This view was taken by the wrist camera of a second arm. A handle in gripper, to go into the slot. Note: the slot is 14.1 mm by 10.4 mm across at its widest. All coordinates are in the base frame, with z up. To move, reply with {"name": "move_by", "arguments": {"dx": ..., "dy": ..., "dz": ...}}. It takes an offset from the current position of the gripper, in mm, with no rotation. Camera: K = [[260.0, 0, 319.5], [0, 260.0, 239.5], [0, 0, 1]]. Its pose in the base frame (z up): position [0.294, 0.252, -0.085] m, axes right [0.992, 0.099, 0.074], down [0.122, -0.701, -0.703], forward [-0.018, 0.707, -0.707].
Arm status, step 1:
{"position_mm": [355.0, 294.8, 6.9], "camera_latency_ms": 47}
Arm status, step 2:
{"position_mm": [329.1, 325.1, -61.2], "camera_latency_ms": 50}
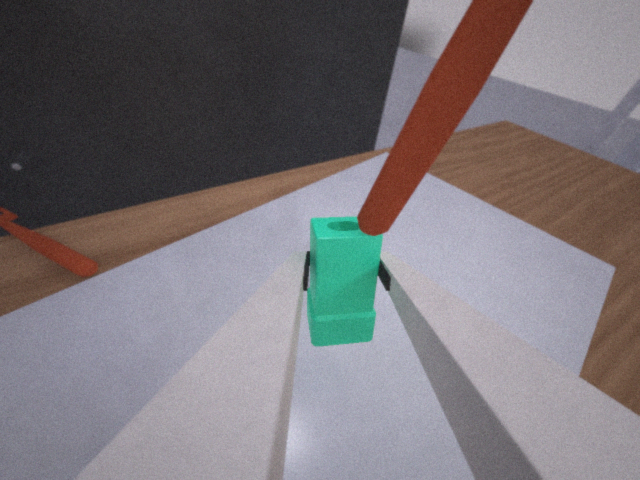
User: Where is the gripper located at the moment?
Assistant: [329.1, 325.1, -61.2]
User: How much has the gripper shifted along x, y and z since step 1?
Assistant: [-25.9, 30.3, -68.1]
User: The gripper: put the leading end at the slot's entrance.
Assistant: {"name": "move_by", "arguments": {"dx": -8.8, "dy": 6.0, "dz": -4.6}}
